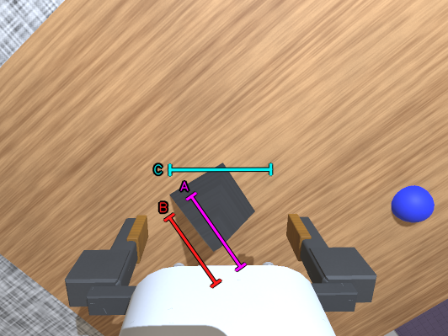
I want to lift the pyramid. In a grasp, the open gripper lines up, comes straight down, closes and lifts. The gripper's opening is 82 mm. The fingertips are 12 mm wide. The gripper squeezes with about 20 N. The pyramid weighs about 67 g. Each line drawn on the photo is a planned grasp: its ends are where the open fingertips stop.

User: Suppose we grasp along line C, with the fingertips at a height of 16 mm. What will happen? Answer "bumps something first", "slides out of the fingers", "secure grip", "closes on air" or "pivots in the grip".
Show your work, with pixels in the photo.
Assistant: Open fingertips: (169, 169) and (270, 169)
Way in: clear.
Between the pads: nothing. They close 3 mm to the side of it.
Answer: closes on air
